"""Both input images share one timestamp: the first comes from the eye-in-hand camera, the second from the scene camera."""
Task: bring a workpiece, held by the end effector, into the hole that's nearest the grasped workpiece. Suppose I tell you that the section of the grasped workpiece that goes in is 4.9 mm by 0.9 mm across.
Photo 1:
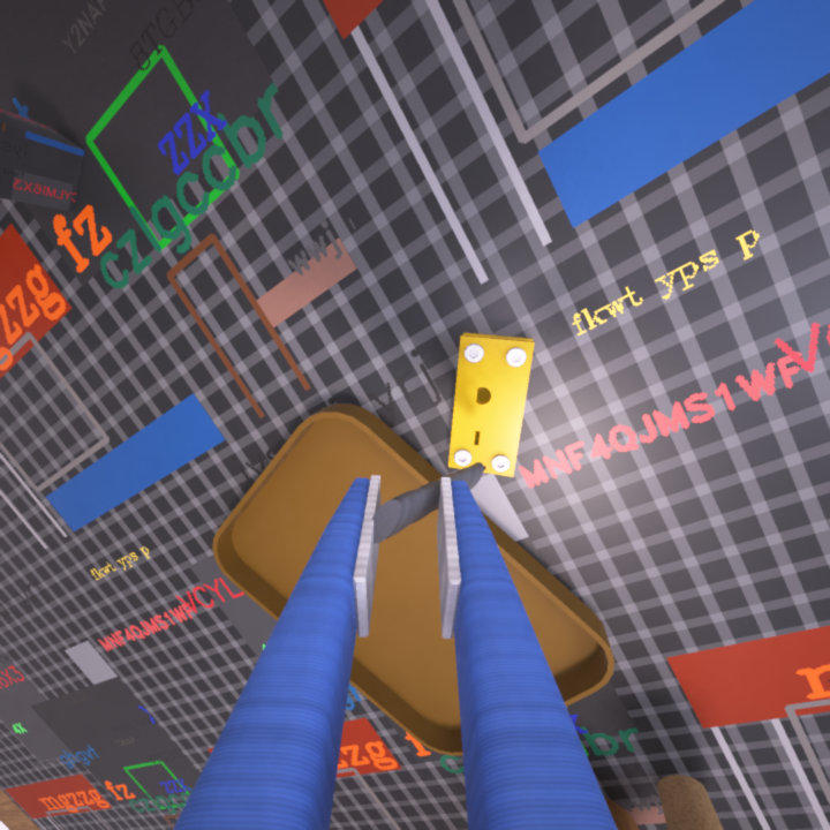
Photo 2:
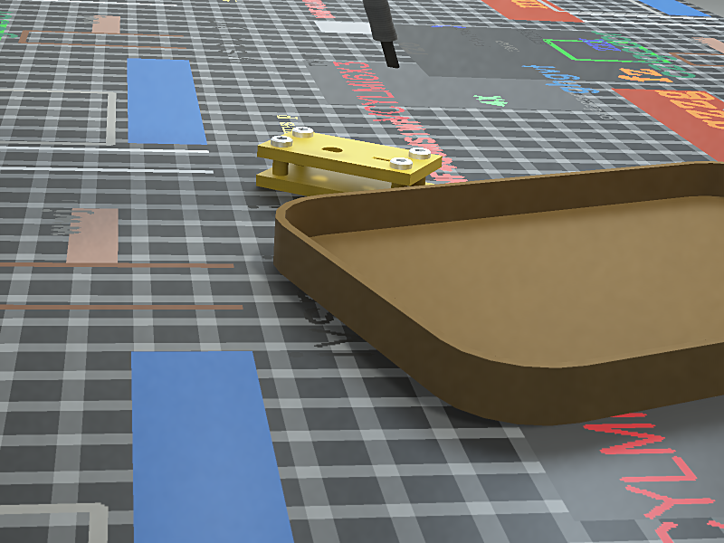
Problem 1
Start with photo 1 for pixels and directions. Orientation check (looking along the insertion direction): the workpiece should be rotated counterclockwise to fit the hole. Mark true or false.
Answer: True
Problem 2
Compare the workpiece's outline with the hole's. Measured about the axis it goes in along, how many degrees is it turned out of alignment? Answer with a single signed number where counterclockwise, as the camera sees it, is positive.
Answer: -27 degrees
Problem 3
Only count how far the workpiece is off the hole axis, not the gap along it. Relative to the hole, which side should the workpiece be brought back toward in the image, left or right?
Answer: Left
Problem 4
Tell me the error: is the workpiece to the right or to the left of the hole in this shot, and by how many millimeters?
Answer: To the right, 3.6 millimeters
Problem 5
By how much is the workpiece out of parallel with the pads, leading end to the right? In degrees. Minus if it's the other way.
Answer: 28
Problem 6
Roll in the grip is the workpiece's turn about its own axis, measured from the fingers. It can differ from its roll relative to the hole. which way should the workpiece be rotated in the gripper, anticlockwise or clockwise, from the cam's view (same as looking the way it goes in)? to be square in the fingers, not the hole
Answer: anticlockwise
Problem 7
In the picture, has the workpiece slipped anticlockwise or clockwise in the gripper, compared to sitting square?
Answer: clockwise
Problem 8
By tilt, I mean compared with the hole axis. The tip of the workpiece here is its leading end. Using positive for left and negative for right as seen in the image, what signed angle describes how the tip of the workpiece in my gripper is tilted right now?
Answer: -16°
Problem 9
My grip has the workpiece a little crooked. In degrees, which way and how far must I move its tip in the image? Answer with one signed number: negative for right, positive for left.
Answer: 16°
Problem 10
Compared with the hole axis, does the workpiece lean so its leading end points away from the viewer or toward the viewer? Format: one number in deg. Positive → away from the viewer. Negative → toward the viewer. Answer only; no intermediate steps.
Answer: 13
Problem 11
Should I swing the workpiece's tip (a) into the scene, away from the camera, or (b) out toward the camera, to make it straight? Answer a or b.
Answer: b
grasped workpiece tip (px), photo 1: x=481, y=472
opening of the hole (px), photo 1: x=476, y=438
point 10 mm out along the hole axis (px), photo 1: x=474, y=448
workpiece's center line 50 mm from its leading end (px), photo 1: x=401, y=512
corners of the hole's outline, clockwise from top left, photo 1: x=475, y=431, x=479, y=431, x=478, y=445, x=474, y=444
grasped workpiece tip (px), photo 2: x=393, y=67
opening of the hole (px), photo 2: x=381, y=159
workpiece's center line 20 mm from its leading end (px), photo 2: x=376, y=5
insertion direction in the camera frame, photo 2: [-0.06, 0.94, 0.34]
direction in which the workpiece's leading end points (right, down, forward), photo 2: [0.27, 0.85, 0.46]
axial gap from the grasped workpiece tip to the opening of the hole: 28.0 mm
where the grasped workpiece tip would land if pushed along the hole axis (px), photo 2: x=387, y=156
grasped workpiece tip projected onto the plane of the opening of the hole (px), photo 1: x=486, y=440
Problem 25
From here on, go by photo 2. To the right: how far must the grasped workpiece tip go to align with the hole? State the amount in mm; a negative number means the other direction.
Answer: -1.6
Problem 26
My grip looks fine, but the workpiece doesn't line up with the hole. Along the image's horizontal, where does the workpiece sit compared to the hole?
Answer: To the right of it.
